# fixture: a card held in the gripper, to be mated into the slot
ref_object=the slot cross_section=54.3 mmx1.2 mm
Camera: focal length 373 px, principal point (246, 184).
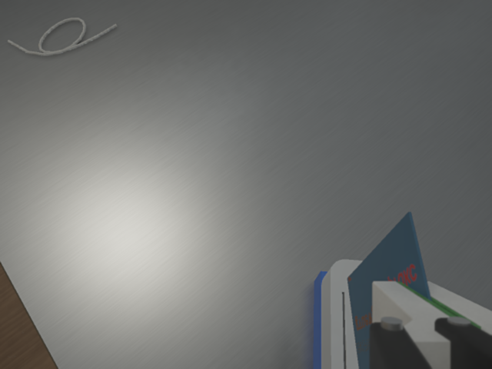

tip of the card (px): (354, 332)
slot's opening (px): (344, 340)
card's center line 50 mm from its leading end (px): (388, 315)
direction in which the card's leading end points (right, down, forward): [0.00, 0.48, 0.88]
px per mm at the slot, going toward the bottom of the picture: 1.9

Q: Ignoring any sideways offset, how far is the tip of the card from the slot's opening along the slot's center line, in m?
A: Unclear when looking along the axis: probably 0.0180 to 0.0430 m. A side view would help.
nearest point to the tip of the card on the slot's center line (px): (358, 335)
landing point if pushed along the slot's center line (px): (341, 337)

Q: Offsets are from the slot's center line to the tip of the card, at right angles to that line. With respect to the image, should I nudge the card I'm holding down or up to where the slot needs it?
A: down

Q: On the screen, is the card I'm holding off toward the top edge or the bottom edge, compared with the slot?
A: top

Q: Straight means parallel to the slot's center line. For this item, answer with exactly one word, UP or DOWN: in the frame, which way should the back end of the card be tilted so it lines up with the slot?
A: DOWN

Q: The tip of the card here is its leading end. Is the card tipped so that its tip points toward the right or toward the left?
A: Its tip points toward the left.

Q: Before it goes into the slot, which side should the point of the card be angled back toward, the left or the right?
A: It should be angled back toward the right.

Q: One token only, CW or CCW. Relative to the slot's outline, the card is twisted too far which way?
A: CCW

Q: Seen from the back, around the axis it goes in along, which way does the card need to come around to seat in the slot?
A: Clockwise

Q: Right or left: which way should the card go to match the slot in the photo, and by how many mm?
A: Right, 1.5 mm
